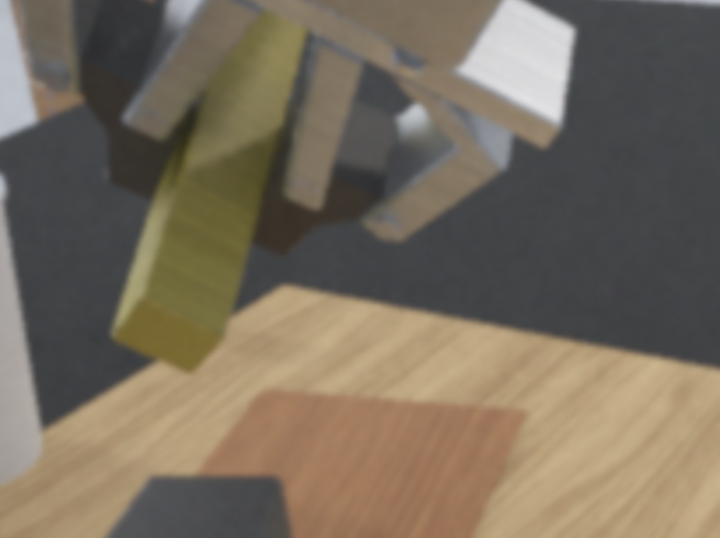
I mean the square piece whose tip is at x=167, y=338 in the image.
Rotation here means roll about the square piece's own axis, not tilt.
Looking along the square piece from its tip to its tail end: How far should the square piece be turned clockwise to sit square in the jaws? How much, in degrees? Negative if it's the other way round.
-8
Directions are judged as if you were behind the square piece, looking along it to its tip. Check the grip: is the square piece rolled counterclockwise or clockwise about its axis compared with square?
counterclockwise
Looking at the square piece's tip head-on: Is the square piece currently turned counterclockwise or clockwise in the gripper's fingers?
clockwise
